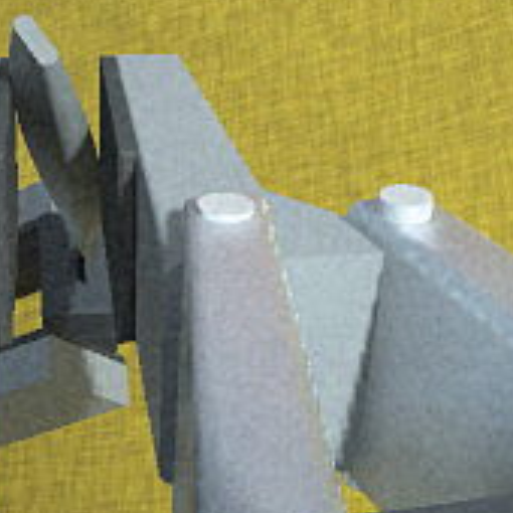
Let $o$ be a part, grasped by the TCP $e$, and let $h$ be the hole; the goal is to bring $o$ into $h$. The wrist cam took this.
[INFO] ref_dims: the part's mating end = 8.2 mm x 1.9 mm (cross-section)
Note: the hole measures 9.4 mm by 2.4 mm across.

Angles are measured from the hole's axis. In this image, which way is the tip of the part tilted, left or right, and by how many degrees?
Right, 4 degrees
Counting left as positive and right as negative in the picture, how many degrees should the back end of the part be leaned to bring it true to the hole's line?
-4°
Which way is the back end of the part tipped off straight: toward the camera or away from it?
The back end is tipped toward the camera.
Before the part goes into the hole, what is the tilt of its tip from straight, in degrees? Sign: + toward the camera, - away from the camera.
-10°
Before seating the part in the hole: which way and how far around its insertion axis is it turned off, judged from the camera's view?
counterclockwise 30°
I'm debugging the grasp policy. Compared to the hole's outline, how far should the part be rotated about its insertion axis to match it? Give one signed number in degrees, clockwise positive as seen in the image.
30°
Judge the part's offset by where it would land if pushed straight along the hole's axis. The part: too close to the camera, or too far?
Too close
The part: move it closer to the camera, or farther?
Farther
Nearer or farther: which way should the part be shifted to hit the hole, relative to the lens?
Farther
